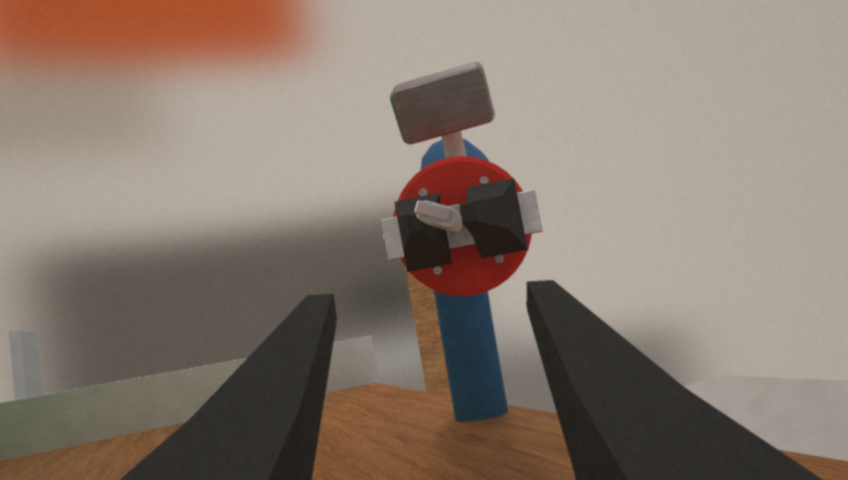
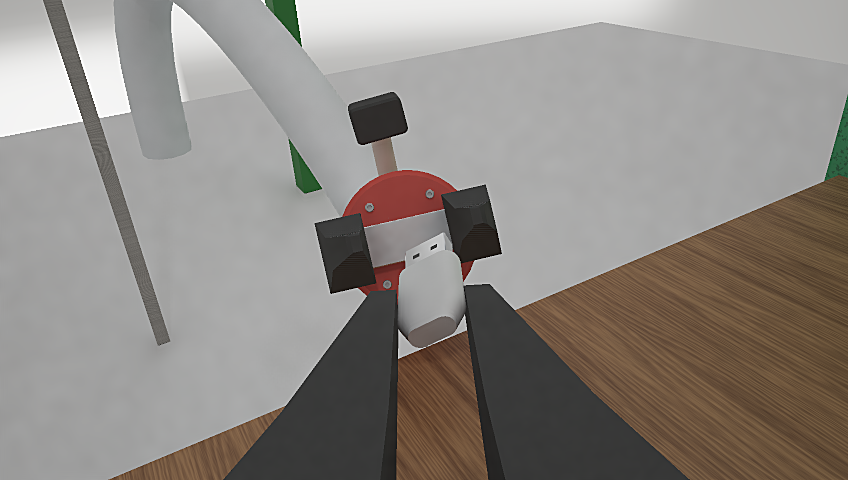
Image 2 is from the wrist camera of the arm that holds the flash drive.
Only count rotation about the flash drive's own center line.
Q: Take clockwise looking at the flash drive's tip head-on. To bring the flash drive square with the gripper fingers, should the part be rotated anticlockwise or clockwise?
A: Anticlockwise
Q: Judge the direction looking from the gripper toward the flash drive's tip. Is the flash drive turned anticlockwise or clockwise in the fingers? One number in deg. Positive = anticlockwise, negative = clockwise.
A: 26
